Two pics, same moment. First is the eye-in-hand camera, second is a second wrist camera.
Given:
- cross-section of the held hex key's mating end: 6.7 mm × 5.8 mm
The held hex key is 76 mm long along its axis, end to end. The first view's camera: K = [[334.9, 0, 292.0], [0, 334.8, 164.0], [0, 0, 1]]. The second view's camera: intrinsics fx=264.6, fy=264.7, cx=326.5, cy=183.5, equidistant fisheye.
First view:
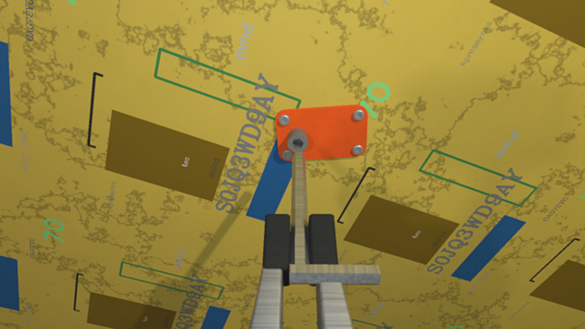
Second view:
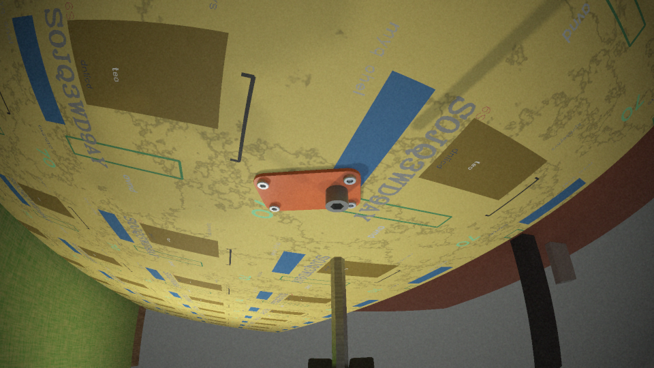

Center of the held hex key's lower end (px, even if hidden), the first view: (298, 156)
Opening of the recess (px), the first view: (297, 143)
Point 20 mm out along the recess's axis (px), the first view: (298, 160)
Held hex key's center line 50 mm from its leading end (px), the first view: (299, 225)
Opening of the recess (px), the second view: (337, 206)
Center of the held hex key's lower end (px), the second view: (337, 258)
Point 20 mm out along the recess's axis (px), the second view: (337, 243)
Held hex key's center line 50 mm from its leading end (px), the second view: (340, 366)
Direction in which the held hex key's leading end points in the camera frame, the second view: [-0.01, -0.78, 0.63]
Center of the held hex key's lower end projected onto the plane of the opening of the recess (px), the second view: (336, 212)
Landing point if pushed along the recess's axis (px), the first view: (298, 134)
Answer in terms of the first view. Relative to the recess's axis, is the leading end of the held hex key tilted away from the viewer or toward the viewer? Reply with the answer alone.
Toward
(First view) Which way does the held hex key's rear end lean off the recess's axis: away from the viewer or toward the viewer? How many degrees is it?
Away, 3°
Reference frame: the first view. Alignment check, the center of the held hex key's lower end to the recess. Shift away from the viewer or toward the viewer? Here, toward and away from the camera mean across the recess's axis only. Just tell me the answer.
Away
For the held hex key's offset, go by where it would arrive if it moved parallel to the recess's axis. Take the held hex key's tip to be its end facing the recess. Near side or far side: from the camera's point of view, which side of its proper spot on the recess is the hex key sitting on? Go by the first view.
Near side
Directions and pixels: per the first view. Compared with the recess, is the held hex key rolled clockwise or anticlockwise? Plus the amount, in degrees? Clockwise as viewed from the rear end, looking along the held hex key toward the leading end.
Clockwise, 4°
